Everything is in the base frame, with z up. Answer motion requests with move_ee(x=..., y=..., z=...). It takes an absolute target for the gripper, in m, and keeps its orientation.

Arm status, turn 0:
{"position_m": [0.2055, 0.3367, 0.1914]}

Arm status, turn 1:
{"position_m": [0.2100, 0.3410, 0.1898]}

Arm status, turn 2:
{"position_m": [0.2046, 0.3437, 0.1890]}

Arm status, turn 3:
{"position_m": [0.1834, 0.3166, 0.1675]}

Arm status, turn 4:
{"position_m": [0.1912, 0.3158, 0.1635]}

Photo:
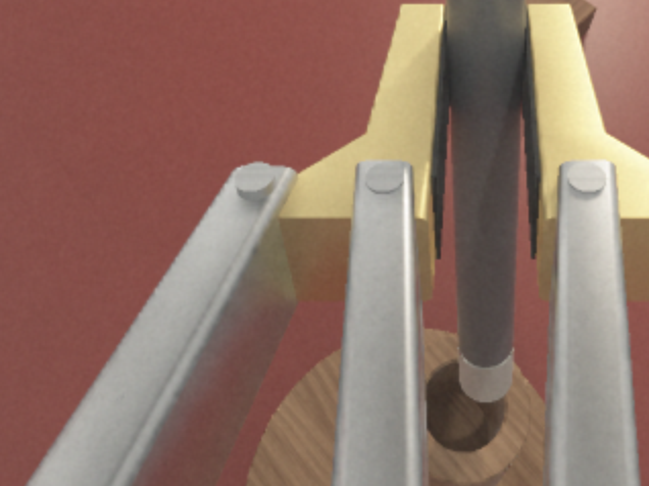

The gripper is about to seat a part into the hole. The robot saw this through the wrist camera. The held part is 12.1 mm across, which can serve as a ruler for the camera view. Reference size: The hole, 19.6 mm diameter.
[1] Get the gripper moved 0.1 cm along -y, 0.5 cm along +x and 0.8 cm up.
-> move_ee(x=0.1962, y=0.3148, z=0.1715)

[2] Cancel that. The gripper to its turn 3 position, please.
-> move_ee(x=0.1834, y=0.3166, z=0.1675)
